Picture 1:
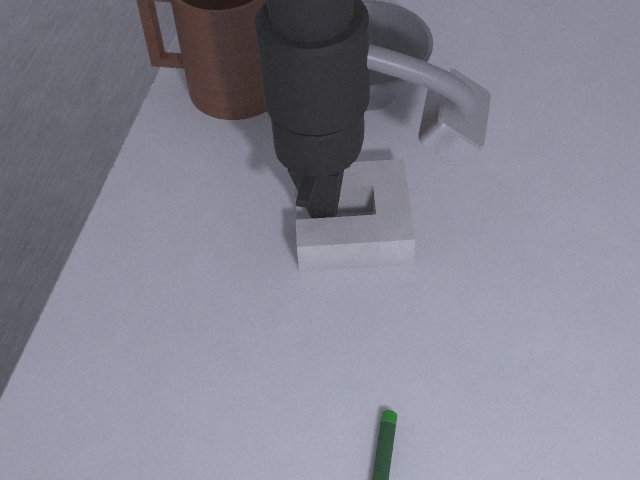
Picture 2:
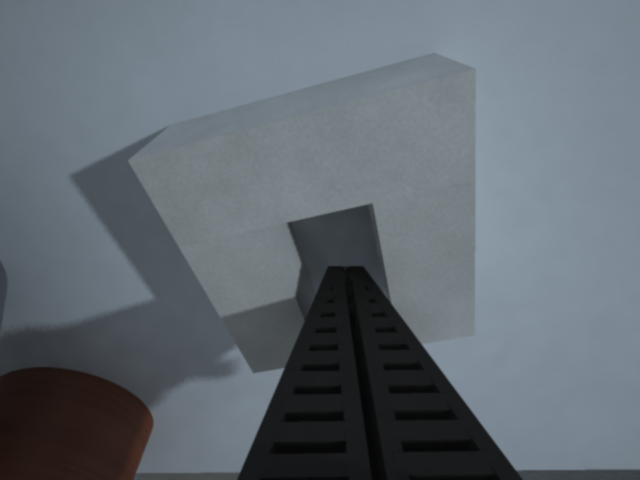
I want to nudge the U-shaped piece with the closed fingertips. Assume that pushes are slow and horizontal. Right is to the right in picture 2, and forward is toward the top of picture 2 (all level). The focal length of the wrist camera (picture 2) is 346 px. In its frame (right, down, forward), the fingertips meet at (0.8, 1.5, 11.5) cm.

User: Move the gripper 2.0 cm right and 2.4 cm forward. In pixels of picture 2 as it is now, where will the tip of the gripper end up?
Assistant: (415, 223)

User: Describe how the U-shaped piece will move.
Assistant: It slides, and turns counterclockwise by about 25° (seen from above).

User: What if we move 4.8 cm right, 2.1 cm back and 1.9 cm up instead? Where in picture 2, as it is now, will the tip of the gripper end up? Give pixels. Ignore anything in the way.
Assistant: (496, 372)

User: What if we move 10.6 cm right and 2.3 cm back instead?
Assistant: (625, 328)

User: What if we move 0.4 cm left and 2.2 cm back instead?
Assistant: (332, 330)

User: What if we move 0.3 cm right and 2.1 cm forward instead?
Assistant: (358, 231)

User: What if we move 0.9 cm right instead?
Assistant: (372, 284)

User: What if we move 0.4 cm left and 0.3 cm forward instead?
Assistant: (333, 277)

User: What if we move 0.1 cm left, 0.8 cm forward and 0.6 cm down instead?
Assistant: (341, 254)

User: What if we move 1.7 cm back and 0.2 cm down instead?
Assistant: (342, 317)
